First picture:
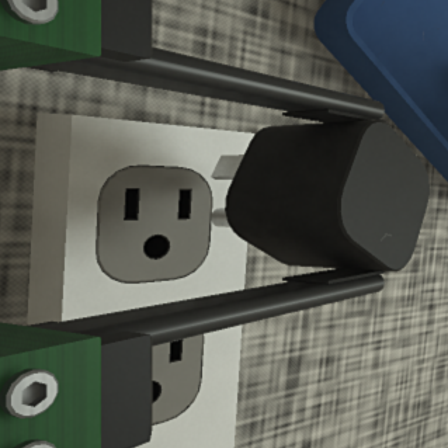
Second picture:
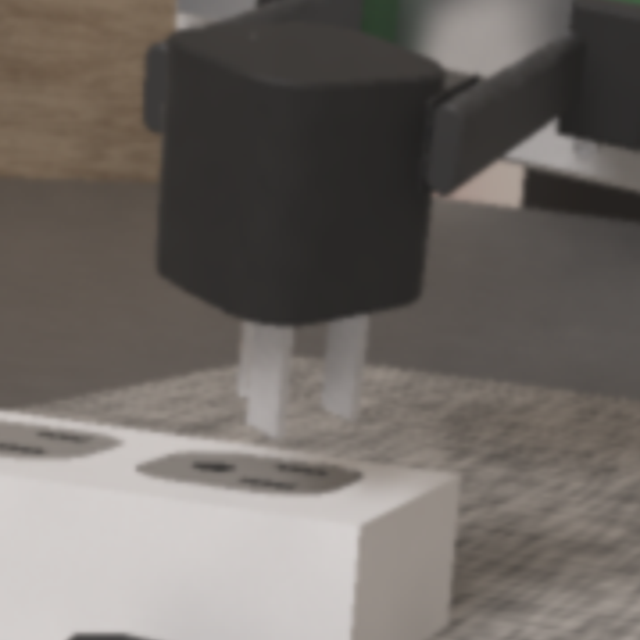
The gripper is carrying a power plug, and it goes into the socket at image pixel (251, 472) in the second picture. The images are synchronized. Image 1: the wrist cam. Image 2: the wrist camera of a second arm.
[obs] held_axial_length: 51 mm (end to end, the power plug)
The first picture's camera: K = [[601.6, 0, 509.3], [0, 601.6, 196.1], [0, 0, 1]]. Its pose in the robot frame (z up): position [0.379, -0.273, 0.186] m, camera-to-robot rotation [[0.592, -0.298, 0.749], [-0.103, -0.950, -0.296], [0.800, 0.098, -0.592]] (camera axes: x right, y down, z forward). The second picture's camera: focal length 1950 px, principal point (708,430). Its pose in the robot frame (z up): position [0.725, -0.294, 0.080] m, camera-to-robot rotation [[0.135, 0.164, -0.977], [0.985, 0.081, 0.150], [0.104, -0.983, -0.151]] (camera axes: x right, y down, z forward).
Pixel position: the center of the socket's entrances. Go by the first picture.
(158,224)
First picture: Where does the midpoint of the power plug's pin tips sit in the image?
(227,197)
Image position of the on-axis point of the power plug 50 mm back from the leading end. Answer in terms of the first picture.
(388,197)
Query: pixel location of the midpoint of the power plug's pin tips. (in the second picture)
(280,409)
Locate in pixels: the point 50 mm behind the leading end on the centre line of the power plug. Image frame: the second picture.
(309,55)
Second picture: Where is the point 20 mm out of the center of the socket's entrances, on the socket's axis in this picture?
(261,336)
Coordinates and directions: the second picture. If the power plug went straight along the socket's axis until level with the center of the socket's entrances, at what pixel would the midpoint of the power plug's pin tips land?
(274,492)
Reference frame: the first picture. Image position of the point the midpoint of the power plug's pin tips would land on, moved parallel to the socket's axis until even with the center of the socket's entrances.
(204,193)
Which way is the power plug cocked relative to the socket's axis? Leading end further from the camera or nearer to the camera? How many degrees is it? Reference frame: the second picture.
Further, 14°
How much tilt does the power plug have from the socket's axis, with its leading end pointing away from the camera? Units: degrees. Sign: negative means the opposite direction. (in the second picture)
+14
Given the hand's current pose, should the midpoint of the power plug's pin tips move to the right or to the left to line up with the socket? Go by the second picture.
Left
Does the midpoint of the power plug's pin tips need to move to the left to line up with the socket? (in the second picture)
Yes
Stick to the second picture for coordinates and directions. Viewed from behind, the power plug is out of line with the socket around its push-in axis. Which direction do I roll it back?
Counterclockwise
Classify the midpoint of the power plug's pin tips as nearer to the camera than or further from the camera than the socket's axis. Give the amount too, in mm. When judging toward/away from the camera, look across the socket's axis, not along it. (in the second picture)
Nearer, 13.6 mm
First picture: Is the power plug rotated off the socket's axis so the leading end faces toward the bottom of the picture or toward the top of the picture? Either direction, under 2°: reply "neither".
Down
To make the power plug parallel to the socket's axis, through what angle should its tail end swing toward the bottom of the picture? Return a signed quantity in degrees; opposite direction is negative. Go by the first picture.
+8
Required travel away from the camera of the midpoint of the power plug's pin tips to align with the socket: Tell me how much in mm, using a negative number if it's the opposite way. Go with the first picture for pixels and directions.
-9.1
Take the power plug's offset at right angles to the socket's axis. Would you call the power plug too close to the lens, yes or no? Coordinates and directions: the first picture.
No
